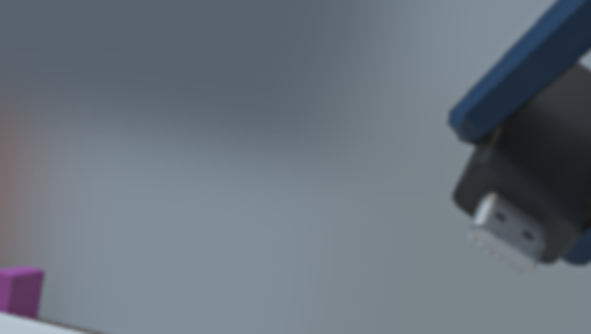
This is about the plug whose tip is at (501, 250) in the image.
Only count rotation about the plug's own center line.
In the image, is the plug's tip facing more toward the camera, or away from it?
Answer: toward
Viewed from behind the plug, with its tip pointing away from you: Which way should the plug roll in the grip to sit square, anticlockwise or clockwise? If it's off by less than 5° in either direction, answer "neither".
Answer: anticlockwise
